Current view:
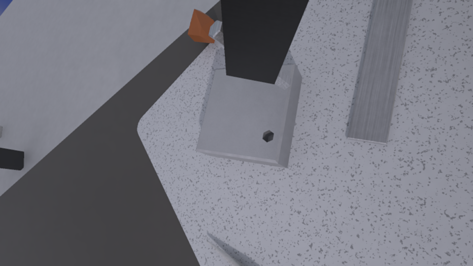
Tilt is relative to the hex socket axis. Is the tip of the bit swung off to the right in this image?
Yes.
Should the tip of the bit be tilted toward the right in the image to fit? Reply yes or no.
no
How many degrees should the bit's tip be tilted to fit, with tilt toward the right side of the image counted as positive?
-13.8°
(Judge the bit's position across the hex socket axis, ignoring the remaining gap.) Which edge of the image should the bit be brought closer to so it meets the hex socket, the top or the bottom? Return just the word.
bottom
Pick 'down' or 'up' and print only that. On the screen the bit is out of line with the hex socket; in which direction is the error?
up
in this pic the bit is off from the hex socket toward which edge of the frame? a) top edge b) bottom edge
a
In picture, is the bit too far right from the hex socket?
Yes
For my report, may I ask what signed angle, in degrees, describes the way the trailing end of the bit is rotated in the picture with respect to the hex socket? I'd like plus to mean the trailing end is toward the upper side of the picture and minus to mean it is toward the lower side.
+2.0°
